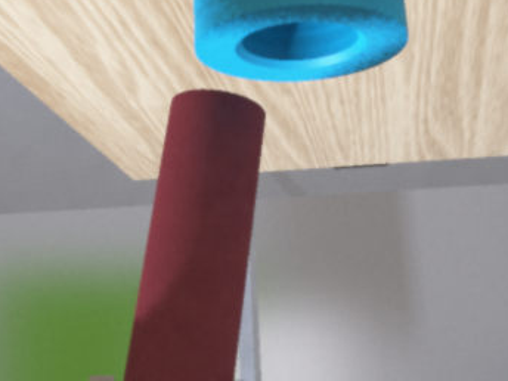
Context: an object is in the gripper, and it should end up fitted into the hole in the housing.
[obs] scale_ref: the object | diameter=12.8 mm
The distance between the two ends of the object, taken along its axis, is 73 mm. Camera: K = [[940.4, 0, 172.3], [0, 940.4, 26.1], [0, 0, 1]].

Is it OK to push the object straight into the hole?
No. Swing the object's tail end 9° to the right and 6° further from the camera, pivoting on its leading end. Shift the object 10.5 mm to the right and 18.3 mm nearer to the camera. Then guide it straight in.

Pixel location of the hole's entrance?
(300, 47)

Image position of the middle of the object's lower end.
(218, 109)

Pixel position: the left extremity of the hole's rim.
(242, 49)

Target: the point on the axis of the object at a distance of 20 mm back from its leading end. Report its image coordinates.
(196, 256)

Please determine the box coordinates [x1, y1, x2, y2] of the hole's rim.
[242, 24, 359, 66]

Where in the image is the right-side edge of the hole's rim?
(358, 44)

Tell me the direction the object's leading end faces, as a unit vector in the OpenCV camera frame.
[0.16, -0.87, 0.46]

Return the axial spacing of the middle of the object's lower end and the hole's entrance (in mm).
1.4

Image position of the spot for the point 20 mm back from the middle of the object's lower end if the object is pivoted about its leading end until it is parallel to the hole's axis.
(223, 261)

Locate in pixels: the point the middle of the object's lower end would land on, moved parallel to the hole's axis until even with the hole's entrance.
(217, 99)

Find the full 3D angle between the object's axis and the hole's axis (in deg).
11
